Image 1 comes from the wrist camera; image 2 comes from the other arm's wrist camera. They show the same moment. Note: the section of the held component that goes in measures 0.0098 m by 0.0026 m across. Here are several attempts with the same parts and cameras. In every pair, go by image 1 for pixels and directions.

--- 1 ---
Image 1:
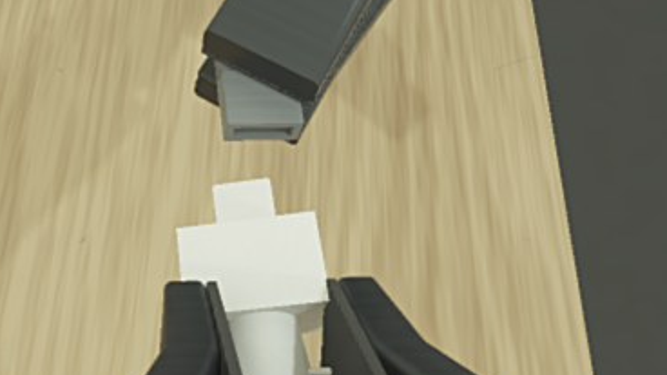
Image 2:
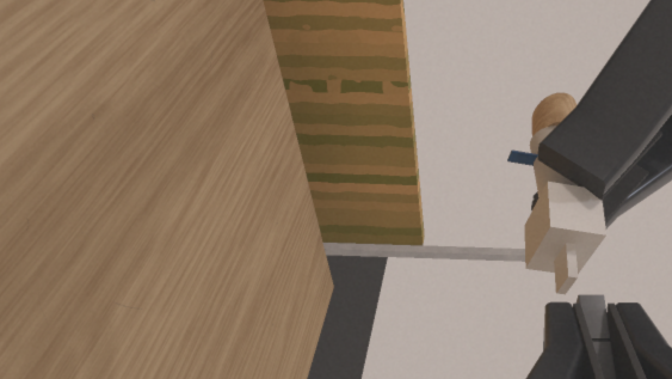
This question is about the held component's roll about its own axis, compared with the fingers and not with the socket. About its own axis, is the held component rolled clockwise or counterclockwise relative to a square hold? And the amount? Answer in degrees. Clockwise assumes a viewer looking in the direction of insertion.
Counterclockwise, 13°
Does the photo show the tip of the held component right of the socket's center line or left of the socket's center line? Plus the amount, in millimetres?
Left, 5 mm
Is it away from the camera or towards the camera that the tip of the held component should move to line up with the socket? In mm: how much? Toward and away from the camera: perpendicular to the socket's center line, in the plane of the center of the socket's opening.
Towards, 3 mm
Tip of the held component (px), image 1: (241, 184)
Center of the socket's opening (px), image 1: (262, 132)
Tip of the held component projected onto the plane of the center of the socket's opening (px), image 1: (236, 142)

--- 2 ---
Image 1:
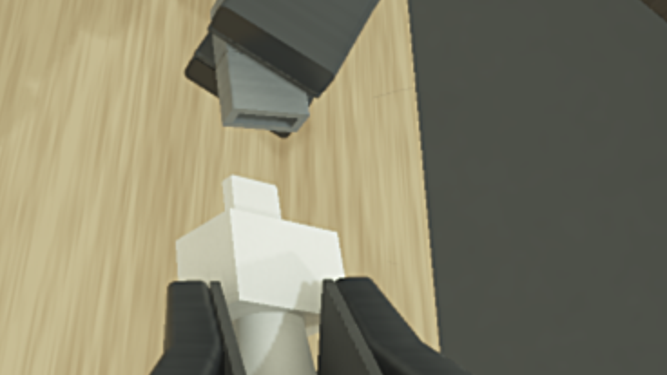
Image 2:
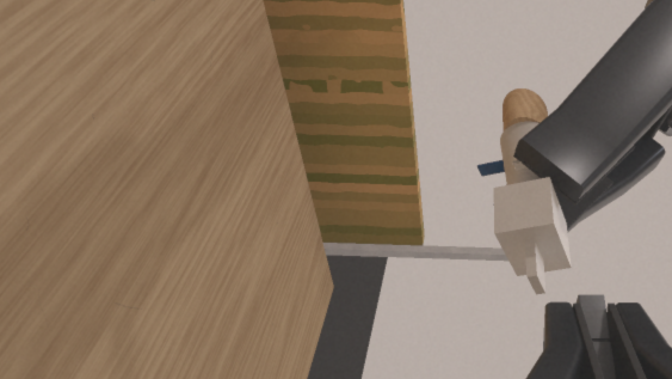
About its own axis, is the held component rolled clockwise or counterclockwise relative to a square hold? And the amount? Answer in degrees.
Clockwise, 30°
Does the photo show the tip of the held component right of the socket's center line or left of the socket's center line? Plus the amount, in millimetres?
Left, 4 mm
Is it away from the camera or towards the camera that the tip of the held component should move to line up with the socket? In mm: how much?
Towards, 11 mm
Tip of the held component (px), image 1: (249, 183)
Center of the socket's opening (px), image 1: (265, 120)
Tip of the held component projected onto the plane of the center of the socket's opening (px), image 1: (245, 153)

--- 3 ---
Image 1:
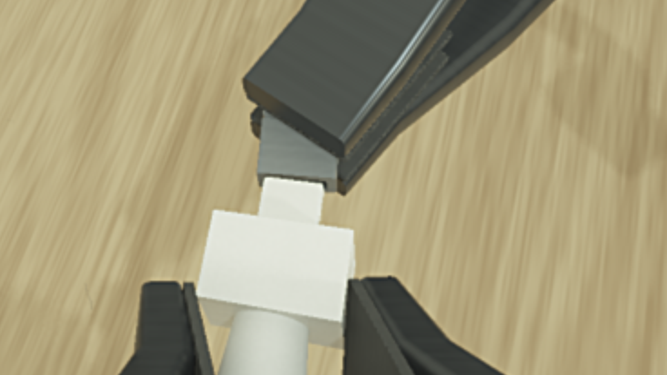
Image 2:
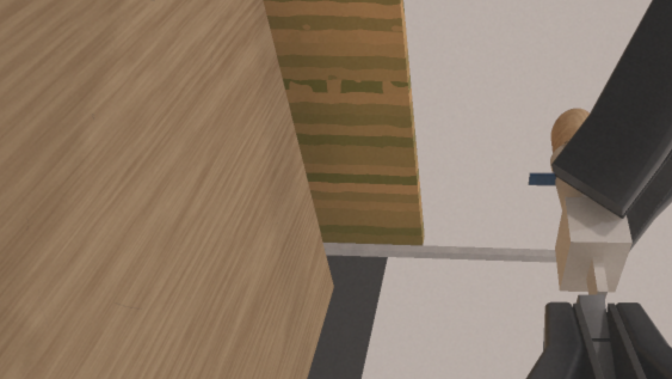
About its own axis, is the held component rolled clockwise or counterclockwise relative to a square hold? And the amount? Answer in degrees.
Counterclockwise, 15°
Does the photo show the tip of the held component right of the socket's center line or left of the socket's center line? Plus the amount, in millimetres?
0 mm
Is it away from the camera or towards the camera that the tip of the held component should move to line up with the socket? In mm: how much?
Away, 3 mm
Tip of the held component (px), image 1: (294, 183)
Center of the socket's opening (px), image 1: (296, 182)
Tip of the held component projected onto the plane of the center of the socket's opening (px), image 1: (295, 175)

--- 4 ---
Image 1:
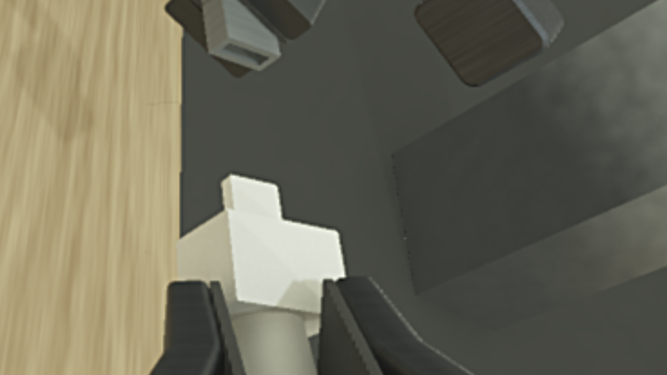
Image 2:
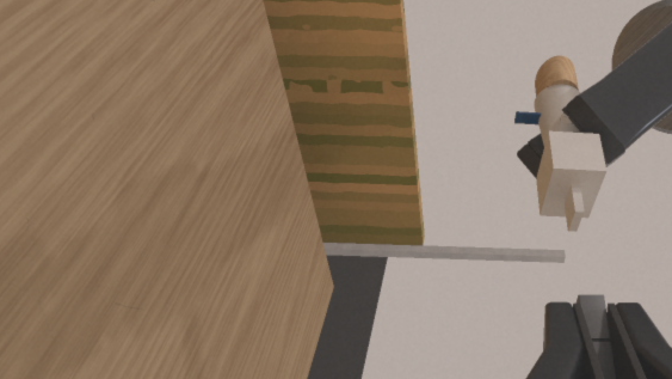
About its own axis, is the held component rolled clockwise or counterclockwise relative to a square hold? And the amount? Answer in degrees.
Clockwise, 28°
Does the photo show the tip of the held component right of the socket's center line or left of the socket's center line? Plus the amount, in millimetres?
Left, 3 mm
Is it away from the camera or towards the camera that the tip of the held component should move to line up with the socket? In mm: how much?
Away, 4 mm
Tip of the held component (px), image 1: (249, 183)
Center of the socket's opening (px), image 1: (244, 54)
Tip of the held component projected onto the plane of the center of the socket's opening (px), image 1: (228, 45)
